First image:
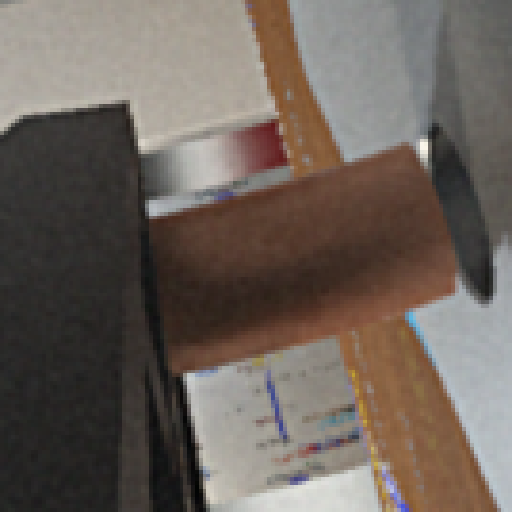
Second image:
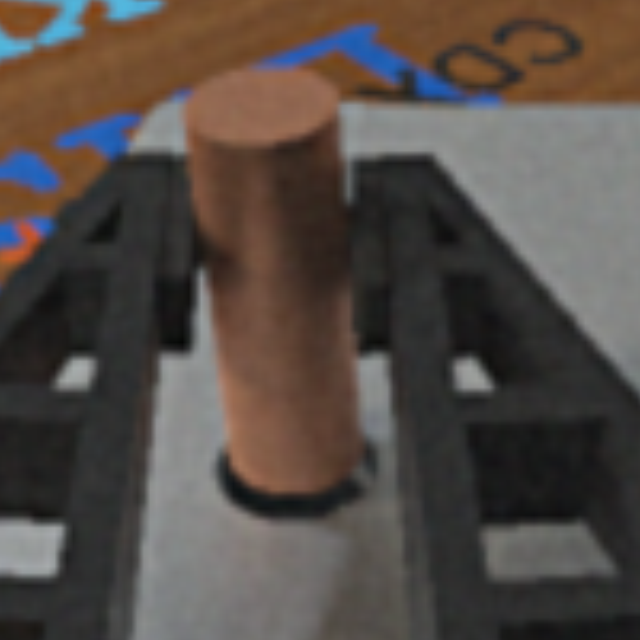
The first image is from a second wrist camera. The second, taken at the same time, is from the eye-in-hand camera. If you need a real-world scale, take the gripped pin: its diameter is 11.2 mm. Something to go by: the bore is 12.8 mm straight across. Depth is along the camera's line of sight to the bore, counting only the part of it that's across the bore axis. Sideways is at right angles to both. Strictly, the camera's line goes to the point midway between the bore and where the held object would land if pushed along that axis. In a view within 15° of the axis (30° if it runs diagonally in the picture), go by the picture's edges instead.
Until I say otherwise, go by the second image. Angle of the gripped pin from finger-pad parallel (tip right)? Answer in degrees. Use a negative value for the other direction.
5.1
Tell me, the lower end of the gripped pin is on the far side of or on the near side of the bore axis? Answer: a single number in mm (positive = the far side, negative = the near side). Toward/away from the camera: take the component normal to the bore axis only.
0.3
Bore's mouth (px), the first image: [455, 213]
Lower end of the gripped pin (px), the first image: [427, 219]
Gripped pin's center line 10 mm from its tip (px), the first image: [280, 267]
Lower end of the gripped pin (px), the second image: [296, 447]
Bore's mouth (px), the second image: [296, 465]
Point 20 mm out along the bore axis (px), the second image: [280, 280]
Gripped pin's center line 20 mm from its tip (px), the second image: [276, 257]
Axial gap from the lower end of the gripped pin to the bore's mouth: 1.8 mm
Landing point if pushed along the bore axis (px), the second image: [297, 462]
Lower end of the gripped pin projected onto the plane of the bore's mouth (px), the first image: [453, 209]
